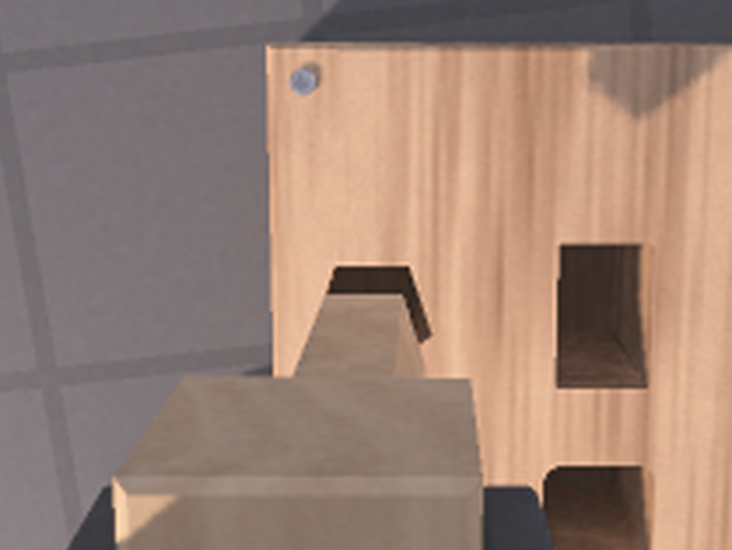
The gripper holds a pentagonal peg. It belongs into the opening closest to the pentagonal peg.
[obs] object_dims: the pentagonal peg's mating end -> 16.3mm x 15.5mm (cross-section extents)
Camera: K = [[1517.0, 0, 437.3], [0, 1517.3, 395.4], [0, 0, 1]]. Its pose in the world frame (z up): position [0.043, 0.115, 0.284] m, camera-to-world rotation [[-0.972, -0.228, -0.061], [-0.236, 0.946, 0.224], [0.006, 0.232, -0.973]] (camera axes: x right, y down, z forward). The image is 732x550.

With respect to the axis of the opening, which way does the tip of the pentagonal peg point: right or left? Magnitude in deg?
Right, 0.1°

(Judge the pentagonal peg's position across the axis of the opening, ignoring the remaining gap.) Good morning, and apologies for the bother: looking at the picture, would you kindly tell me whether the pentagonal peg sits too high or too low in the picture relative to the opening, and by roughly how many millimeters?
Too high, by 3 mm

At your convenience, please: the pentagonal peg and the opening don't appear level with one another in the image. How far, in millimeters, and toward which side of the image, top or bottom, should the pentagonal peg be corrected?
Toward the bottom, 3 mm

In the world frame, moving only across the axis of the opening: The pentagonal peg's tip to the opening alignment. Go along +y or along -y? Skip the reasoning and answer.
+y

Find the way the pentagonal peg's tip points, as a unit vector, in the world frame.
[0.00, 0.00, -1.00]

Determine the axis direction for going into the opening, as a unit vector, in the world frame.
[0.00, 0.00, -1.00]

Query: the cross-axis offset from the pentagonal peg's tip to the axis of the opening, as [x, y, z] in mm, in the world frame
[-0.4, 2.8, 0.0]

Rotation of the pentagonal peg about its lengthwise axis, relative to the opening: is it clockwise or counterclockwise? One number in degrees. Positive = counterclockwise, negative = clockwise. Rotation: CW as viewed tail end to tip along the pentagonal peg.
0.0
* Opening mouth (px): (372, 316)
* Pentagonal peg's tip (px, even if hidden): (364, 346)
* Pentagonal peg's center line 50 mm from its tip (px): (343, 447)
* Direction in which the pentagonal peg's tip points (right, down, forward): [-0.01, -0.23, 0.97]
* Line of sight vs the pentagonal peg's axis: 11.8°
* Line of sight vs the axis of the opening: 10.6°

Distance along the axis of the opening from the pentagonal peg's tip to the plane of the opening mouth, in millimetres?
Unclear from nearly end-on: probably 21 to 46 mm. A side view would help.
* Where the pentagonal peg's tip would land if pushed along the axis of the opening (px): (373, 298)
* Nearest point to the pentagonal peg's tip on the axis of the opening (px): (362, 367)
